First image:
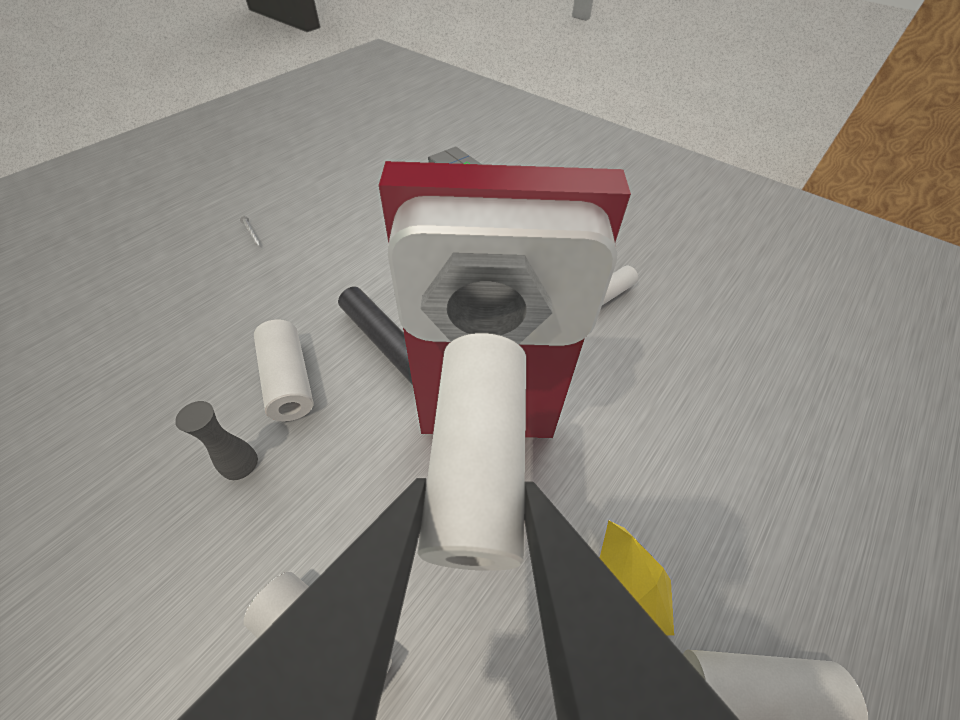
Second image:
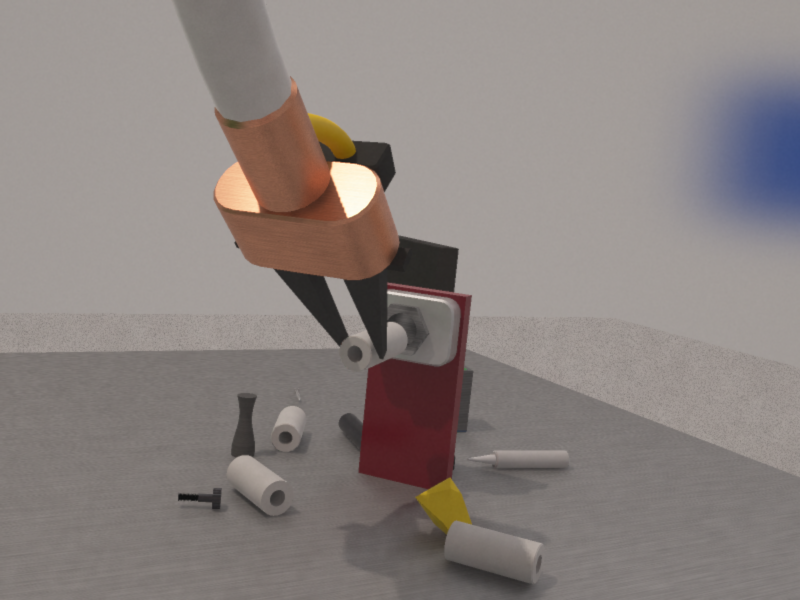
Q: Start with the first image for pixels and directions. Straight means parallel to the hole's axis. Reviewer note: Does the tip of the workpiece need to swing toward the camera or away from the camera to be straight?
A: The tip needs to swing 3° away from the camera.
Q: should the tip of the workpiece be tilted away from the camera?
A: yes
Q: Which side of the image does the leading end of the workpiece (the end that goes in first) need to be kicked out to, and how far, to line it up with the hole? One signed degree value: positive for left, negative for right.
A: 2°
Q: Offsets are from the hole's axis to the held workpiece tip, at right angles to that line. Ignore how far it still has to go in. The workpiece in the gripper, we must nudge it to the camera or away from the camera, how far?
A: To the camera, 5.0 mm.
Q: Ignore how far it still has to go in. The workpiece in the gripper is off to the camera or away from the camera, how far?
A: Away from the camera, 5.0 mm.
